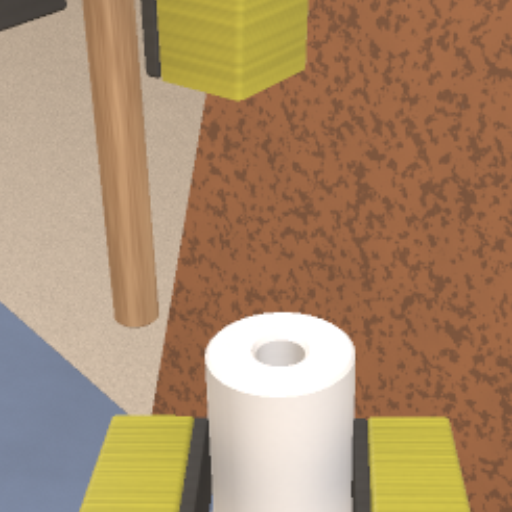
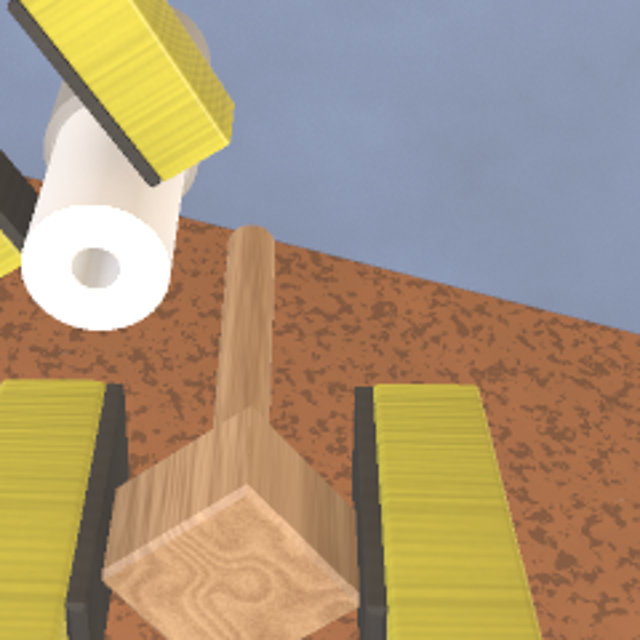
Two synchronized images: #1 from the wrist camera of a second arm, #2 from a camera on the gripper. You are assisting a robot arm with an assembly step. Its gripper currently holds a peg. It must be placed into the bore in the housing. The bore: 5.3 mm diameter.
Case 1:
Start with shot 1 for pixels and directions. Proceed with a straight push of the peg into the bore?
No. Shift the peg 15.4 mm to the right and 8.1 mm nearer to the camera. Then push it straight in.
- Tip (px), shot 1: [137, 317]
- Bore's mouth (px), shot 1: [280, 349]
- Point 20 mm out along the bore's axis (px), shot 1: [277, 182]
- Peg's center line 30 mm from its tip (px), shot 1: [113, 61]
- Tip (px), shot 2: [251, 243]
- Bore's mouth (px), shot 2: [95, 271]
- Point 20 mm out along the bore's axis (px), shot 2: [69, 384]
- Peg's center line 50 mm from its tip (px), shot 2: [232, 586]
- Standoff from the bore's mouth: 0.1 mm
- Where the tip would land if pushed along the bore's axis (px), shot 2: [251, 242]
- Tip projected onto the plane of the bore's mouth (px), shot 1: [137, 318]
